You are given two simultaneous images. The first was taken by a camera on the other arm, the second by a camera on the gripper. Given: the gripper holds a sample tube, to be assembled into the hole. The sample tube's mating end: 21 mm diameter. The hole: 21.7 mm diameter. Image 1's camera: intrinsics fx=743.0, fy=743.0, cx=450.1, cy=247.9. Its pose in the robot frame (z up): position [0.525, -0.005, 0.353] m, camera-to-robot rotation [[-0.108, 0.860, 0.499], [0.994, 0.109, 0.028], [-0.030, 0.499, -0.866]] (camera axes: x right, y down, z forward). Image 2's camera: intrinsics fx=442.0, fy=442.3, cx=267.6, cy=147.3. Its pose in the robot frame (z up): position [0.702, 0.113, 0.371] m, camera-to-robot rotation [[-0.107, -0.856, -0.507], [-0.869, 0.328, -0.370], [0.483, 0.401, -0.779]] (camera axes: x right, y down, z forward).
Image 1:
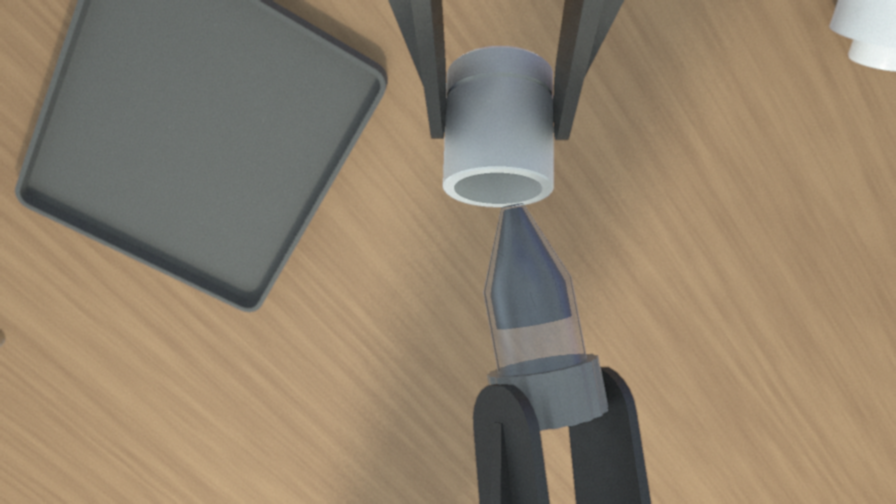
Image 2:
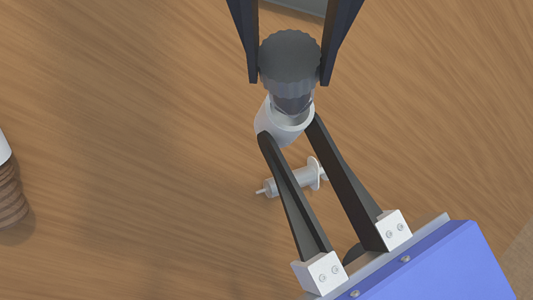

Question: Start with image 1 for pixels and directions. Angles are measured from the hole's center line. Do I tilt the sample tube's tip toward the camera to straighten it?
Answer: No.
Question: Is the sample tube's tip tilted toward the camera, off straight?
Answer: Yes.
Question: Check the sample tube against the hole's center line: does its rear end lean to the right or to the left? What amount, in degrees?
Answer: right, 11°
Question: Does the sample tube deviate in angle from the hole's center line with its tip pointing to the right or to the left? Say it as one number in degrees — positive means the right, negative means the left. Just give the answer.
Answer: -11
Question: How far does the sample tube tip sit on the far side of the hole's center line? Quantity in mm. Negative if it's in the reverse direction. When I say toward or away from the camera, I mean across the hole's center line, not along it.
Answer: -5.1
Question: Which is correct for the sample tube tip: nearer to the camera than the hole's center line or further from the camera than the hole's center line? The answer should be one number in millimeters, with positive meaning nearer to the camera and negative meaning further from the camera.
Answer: 5.1
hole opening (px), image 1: x=498, y=189
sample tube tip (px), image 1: x=512, y=205
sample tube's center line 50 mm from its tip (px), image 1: x=551, y=415
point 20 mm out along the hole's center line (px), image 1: x=496, y=268
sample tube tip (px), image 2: x=293, y=113
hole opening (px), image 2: x=290, y=106
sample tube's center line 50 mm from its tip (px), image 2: x=288, y=55
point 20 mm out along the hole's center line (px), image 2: x=301, y=91
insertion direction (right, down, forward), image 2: [-0.22, 0.28, 0.93]
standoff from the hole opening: 6.0 mm
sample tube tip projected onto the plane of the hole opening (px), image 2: x=289, y=117
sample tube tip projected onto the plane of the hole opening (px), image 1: x=512, y=181
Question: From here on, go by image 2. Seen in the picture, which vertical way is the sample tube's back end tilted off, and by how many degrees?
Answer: Up, 6°
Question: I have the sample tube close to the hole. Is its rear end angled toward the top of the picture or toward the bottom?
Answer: Top
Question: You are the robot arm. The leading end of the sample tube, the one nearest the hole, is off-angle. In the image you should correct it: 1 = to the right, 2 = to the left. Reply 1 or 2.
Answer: 2
